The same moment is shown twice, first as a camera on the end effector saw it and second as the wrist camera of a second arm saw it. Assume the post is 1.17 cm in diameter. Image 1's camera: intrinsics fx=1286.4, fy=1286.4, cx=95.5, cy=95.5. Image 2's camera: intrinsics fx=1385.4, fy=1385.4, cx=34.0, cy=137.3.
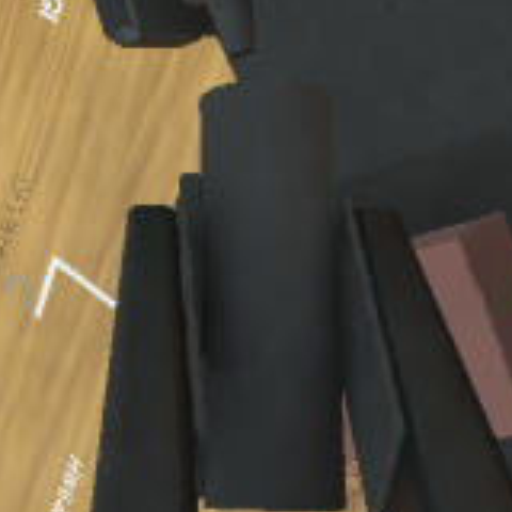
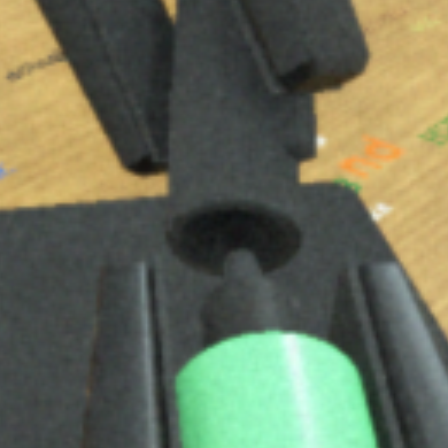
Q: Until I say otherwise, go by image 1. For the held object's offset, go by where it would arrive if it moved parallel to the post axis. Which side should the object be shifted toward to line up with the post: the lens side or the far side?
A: the lens side
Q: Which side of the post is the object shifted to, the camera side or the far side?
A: The far side, 2 mm.
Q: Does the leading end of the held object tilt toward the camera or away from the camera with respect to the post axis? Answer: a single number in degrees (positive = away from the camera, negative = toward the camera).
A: 8
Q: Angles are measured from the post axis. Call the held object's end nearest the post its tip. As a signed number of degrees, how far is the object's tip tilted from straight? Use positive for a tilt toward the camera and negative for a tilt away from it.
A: -8°
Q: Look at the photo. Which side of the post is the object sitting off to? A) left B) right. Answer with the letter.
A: B
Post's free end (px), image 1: [242, 53]
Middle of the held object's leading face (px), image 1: [264, 97]
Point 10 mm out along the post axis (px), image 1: [262, 132]
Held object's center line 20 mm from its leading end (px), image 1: [268, 260]
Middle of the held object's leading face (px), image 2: [232, 241]
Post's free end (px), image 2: [240, 261]
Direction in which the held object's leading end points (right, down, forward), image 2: [-0.10, 0.77, -0.63]
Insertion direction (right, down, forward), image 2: [0.00, 0.61, -0.79]
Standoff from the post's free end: 6 mm
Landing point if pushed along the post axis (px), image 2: [238, 274]
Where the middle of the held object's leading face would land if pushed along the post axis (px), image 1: [253, 53]
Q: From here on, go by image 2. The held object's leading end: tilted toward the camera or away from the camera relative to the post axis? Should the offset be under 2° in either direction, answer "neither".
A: Away
